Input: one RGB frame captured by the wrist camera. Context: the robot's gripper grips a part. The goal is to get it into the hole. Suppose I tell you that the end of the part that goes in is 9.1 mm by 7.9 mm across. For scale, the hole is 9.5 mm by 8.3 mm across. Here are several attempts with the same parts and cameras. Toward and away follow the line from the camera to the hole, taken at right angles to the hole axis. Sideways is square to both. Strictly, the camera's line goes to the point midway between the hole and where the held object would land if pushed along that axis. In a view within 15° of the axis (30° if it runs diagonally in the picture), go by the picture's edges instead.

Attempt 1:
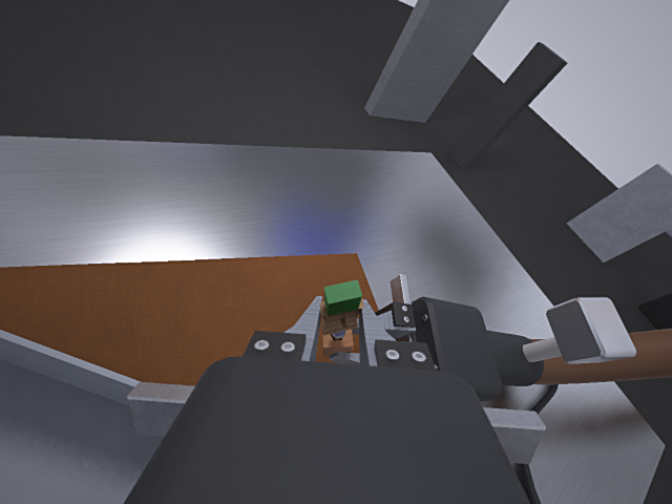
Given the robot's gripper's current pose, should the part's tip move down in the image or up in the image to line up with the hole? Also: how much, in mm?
1.4 mm up

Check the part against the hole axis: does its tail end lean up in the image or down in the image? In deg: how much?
0°
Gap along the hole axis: 7.3 mm

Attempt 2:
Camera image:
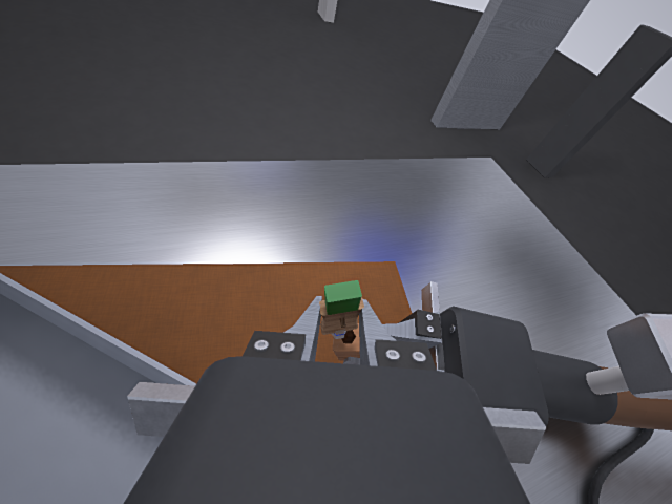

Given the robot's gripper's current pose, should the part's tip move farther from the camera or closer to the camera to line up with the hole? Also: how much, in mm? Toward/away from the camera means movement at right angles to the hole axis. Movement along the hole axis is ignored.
2.6 mm closer

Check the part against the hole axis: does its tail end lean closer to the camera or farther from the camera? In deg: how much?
7° closer
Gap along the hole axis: 5.4 mm

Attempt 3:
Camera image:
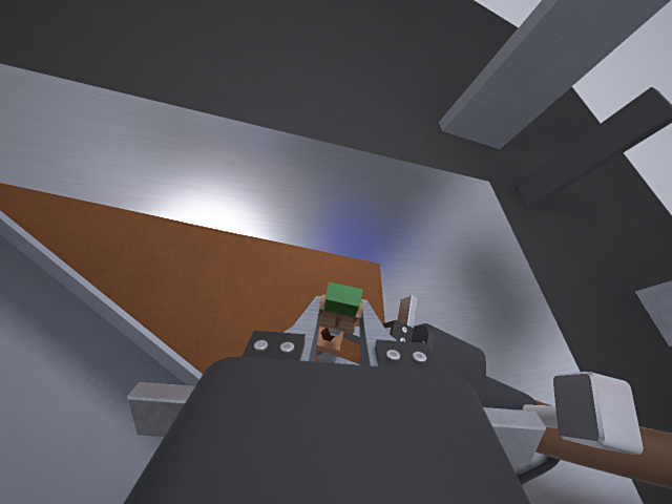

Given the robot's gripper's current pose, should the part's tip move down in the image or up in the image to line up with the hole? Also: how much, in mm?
0.7 mm up

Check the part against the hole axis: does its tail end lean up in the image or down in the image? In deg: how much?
2° down

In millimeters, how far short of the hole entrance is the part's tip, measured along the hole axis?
Hard to tell when looking along the axis: probably 3 to 23 mm. A look from the side would help.

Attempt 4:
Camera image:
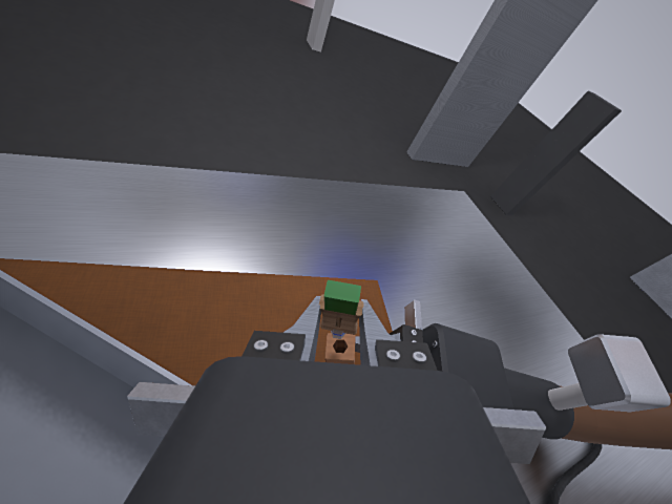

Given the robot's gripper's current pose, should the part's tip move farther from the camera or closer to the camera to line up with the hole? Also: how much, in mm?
2.1 mm closer

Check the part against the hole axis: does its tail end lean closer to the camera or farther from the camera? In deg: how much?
7° closer
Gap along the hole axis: 15.9 mm

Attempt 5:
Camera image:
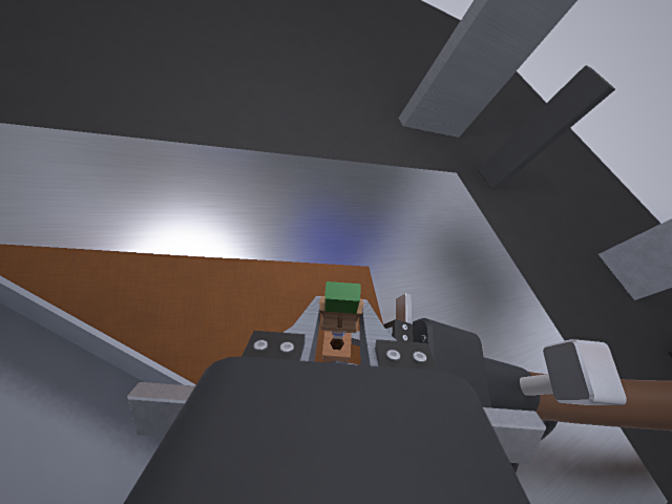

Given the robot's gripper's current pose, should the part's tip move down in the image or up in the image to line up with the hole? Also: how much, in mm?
0.0 mm

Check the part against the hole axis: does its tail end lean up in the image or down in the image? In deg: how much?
0°

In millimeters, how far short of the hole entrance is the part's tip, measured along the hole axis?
Hard to tell when looking along the axis: probably 15 to 36 mm. A look from the side would help.

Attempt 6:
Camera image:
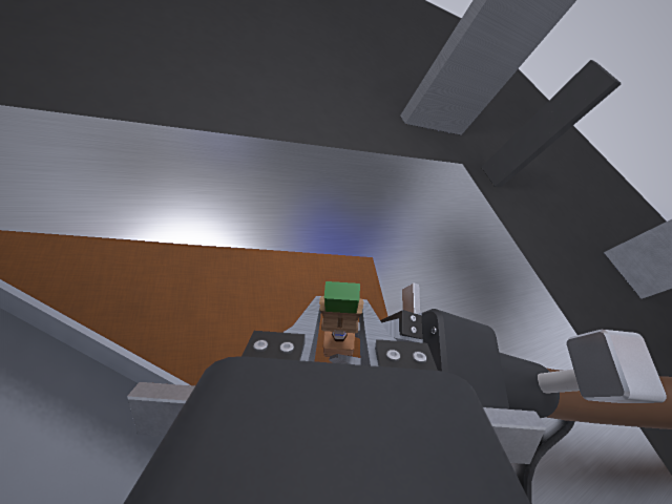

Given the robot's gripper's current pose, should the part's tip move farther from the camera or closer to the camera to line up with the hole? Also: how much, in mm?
0.0 mm

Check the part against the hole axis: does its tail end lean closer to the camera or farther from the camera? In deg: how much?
0°
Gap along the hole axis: 3.2 mm

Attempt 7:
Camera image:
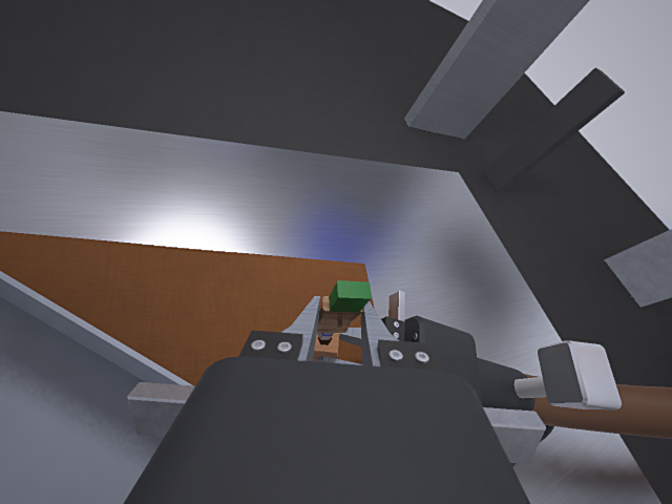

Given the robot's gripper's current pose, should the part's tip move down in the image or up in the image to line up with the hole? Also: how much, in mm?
2.7 mm up

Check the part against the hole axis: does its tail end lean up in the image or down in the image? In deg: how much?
2° up

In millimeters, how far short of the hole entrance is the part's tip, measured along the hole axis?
Hard to tell when looking along the axis: probably 11 to 32 mm. A look from the side would help.

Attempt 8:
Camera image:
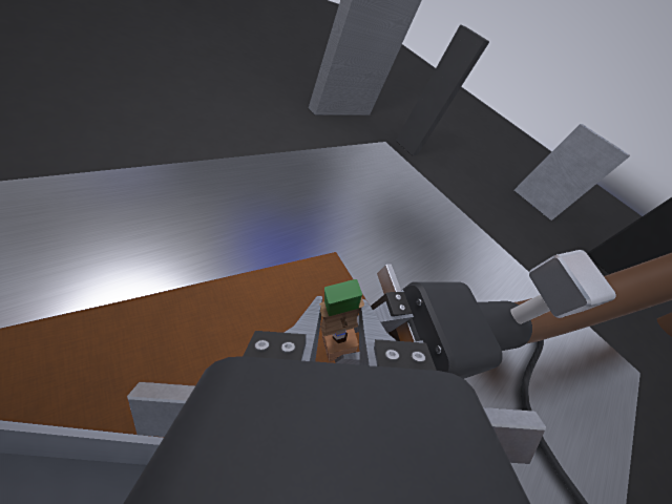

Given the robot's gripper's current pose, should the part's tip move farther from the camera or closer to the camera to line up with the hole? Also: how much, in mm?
0.8 mm closer

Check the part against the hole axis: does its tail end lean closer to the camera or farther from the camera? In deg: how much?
0°
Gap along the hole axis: 2.7 mm
